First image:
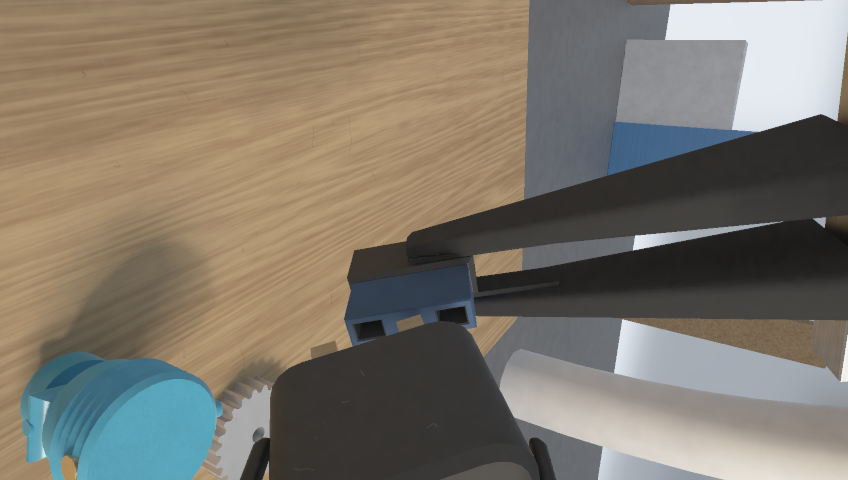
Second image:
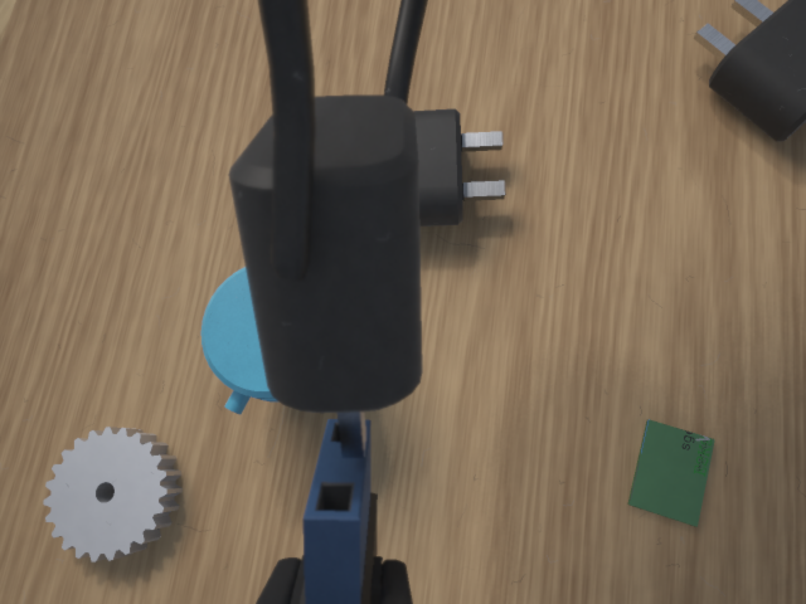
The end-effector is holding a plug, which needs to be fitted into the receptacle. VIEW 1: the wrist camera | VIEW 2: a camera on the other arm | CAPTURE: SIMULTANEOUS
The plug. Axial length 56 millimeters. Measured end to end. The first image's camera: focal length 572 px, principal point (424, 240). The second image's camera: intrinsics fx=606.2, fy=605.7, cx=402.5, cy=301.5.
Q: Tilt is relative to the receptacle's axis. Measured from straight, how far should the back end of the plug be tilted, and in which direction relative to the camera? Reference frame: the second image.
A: 13.3°, away from the camera
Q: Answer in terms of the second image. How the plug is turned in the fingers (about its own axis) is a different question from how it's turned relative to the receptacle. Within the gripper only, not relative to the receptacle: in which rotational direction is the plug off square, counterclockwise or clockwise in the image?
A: Counterclockwise
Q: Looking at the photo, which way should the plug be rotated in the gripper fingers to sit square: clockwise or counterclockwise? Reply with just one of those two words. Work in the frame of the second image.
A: clockwise
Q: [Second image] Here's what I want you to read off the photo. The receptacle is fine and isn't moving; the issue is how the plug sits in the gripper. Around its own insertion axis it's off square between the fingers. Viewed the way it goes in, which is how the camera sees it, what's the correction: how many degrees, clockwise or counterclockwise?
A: 11.6 degrees clockwise
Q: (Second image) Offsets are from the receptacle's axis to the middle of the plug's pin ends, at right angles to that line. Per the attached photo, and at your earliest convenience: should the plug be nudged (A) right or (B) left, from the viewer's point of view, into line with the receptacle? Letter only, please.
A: B
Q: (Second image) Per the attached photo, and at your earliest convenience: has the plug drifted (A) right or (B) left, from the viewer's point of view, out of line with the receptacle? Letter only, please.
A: A
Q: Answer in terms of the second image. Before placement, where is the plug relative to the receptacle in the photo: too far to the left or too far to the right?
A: It's too far to the right.
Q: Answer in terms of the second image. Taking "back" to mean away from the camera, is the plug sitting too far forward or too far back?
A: too far back
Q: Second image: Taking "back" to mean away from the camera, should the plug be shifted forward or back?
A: forward
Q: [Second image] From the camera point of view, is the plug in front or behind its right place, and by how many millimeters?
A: Behind, 10 mm
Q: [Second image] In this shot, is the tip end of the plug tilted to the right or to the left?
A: It's tilted to the right.
